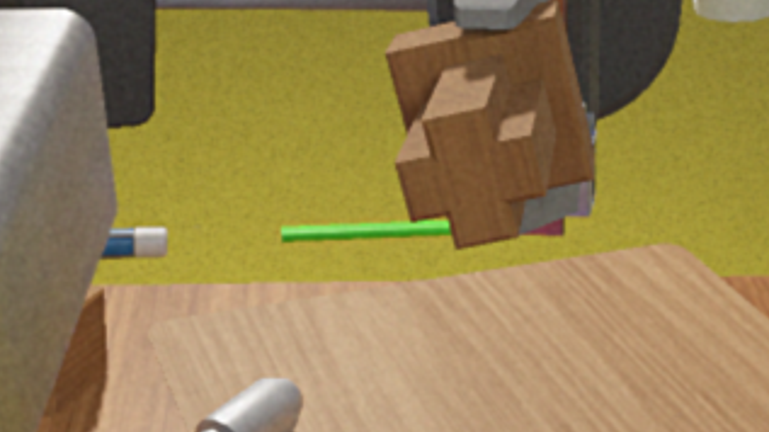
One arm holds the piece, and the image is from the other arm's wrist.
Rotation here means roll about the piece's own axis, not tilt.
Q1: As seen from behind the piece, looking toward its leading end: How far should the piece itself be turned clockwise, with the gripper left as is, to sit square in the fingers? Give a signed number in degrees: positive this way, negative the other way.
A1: -13.5
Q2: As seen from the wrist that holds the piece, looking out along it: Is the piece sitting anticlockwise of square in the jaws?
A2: No
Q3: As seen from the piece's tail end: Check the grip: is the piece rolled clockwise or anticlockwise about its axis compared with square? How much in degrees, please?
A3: Clockwise, 13.5°
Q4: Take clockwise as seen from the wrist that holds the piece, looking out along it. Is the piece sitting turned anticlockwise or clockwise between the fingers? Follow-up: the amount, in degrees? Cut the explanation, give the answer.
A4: Clockwise, 13.5°
